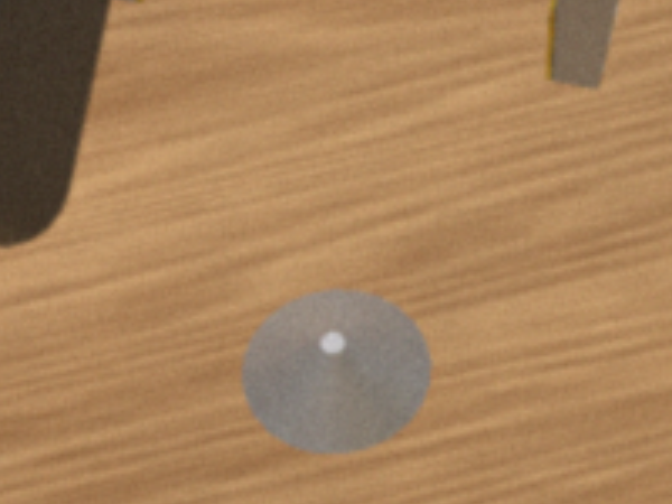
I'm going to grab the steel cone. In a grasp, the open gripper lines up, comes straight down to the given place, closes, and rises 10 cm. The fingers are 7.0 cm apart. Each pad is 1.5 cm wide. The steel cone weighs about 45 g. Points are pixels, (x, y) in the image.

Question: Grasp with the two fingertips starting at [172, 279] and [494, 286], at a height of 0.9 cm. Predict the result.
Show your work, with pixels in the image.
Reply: Way in: clear.
Between the pads: nothing. They close 0.2 cm short of it.
Answer: The fingers miss it, and close on air.
